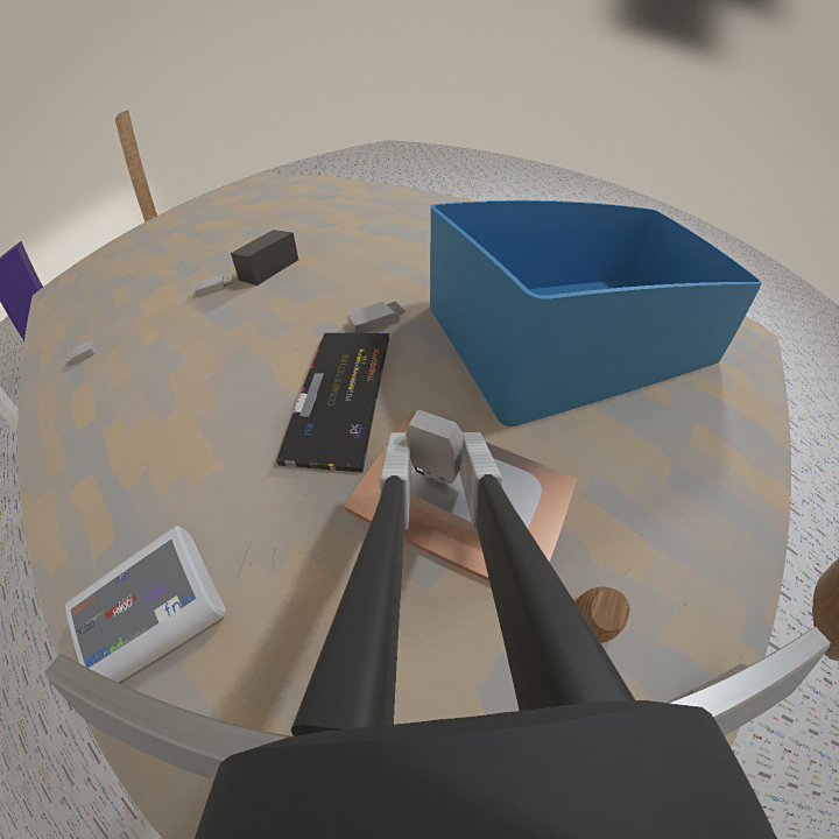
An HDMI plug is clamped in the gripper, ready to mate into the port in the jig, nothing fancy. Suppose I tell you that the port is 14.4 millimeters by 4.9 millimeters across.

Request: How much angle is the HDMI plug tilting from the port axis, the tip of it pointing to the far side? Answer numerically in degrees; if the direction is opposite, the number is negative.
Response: 5
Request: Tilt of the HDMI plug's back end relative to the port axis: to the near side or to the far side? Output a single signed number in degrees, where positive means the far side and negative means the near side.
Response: -5
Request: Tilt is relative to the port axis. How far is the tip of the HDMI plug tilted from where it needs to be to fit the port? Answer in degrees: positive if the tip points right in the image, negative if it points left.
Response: +4°
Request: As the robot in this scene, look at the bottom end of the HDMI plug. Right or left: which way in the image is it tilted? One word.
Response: right
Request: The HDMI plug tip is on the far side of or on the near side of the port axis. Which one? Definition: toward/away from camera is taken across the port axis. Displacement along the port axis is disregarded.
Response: Near side
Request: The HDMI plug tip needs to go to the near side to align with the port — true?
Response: No
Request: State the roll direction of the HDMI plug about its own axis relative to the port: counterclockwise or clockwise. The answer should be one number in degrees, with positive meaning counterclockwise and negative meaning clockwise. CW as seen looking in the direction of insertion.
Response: 2
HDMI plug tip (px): (437, 475)
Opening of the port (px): (429, 472)
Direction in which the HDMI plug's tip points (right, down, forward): [0.09, 0.58, 0.81]
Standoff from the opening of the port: 3.7 mm
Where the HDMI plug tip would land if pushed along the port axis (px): (437, 480)
